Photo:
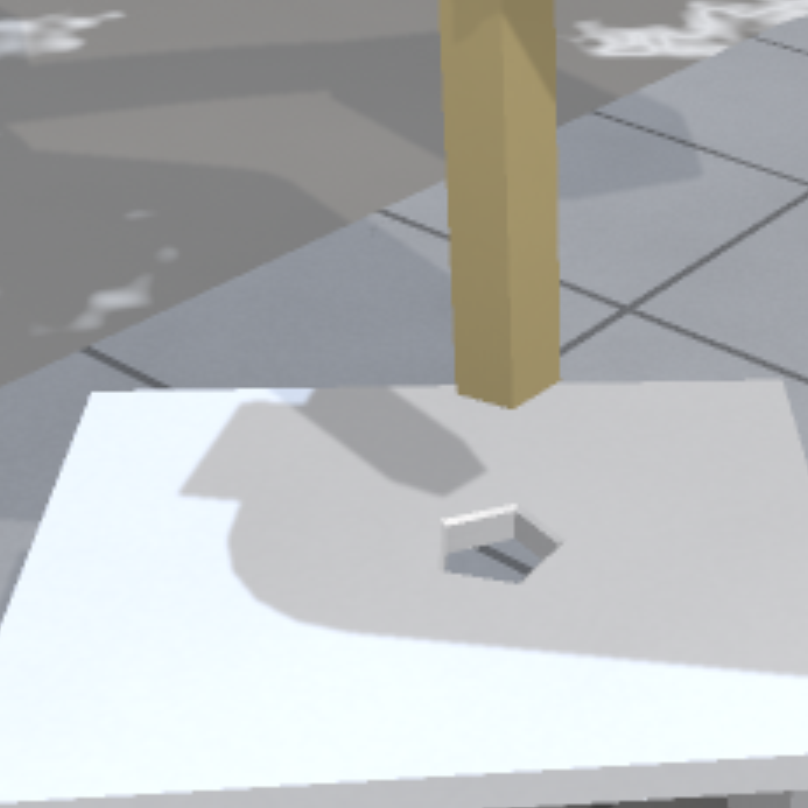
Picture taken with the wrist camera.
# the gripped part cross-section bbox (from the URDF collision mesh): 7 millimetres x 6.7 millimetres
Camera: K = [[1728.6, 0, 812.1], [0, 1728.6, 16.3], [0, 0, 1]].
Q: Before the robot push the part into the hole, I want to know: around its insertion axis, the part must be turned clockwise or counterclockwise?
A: Counterclockwise

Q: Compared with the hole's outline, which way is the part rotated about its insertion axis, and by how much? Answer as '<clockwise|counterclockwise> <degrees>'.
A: clockwise 12

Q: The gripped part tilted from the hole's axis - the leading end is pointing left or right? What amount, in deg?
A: Right, 3 deg

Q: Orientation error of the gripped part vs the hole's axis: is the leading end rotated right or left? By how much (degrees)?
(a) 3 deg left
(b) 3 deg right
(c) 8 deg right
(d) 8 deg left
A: b

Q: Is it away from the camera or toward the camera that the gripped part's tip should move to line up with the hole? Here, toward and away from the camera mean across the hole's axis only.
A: Toward

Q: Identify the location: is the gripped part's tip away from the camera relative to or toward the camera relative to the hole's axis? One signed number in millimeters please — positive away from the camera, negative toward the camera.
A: 1.8

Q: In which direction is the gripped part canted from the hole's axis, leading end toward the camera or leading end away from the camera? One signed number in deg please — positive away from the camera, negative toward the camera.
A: 4

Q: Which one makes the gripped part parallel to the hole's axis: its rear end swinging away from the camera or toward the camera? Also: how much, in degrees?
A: Away, 4 deg

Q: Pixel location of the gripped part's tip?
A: (506, 379)

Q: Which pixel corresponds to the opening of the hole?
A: (496, 542)

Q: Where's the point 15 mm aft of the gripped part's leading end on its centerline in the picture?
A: (501, 187)

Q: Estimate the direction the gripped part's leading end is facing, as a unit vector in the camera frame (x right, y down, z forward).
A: [-0.05, 0.91, 0.41]

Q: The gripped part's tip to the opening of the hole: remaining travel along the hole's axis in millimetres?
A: 11.9 mm

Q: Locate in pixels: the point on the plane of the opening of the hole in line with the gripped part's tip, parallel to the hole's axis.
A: (501, 526)

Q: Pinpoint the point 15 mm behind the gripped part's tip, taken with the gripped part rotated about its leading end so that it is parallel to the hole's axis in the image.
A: (513, 179)
